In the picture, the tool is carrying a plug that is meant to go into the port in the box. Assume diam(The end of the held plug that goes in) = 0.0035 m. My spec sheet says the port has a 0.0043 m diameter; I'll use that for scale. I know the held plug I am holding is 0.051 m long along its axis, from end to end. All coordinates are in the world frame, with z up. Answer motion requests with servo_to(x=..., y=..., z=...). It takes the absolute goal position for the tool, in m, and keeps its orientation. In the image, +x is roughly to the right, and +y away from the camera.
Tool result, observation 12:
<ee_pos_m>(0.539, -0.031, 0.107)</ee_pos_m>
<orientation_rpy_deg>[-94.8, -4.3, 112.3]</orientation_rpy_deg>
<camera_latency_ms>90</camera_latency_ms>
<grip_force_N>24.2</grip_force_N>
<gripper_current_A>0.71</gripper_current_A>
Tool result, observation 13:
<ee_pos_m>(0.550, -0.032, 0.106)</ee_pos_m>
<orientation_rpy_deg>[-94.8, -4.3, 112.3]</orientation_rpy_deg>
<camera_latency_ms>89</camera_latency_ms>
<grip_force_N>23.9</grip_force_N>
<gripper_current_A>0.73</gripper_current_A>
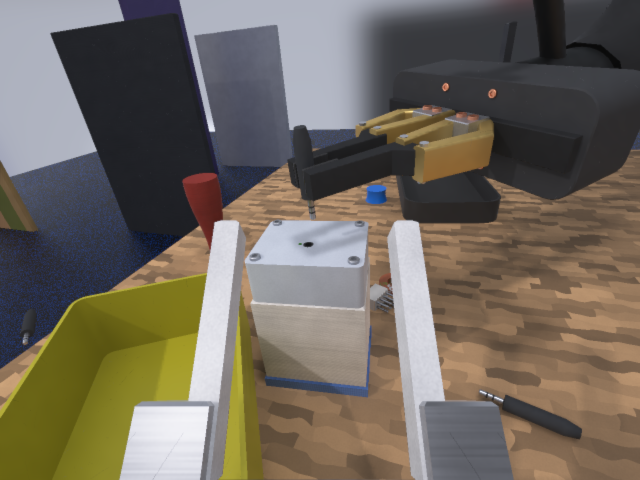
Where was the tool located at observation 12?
(0.539, -0.031, 0.107)

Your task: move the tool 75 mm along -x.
servo_to(x=0.475, y=-0.032, z=0.106)
